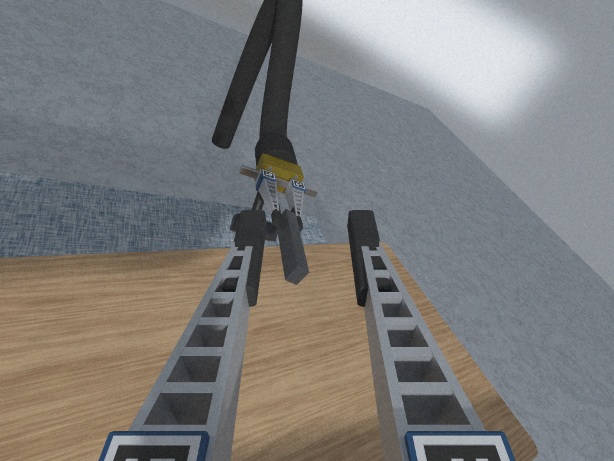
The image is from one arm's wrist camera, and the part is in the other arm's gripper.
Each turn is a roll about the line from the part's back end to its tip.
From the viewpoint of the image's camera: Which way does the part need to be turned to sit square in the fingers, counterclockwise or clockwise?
Counterclockwise

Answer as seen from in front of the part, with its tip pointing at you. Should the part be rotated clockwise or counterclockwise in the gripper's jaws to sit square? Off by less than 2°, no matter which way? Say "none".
Counterclockwise

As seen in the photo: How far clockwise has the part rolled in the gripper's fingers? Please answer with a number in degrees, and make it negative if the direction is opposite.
14

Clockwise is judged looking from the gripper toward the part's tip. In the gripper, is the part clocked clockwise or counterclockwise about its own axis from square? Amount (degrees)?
Counterclockwise, 14°
